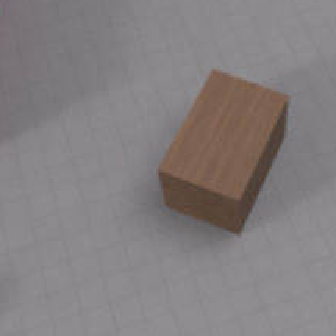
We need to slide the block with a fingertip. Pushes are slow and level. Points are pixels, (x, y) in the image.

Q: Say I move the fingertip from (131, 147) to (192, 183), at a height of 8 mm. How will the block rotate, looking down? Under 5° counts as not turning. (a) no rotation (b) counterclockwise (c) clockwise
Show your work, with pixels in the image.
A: In the image, it goes mostly right.
The center of mass is at (226, 151). Projected to the push's height, it's at (226, 164).
The push's line passes below the center of mass.
Pushing right, below the center of mass, turns it counterclockwise.
Answer: b
